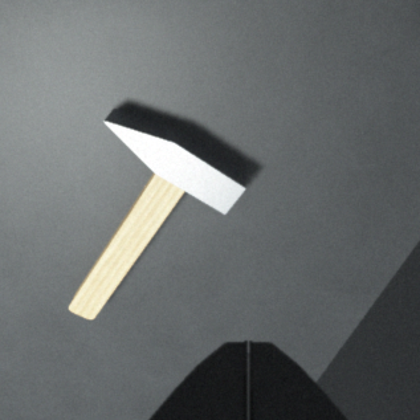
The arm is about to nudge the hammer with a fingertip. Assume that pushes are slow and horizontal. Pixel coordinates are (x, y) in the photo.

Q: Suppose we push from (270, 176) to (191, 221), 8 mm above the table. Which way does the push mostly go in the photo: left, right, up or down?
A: left

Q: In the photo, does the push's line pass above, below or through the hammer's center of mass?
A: Below it

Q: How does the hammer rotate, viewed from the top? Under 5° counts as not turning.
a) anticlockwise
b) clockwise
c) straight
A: b
